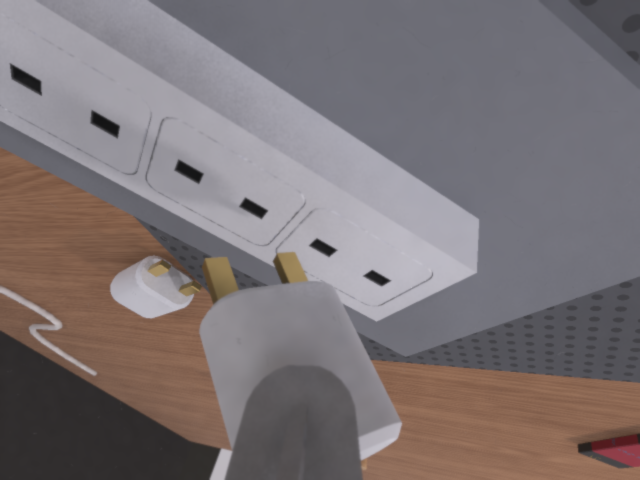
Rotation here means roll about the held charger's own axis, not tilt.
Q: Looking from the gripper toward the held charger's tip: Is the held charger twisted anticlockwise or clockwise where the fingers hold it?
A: Clockwise
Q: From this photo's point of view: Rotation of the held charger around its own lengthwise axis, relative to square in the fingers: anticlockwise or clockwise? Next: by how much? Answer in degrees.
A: Clockwise, 27 degrees
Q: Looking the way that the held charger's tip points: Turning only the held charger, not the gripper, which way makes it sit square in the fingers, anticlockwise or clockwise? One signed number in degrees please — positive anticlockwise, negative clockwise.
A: 27
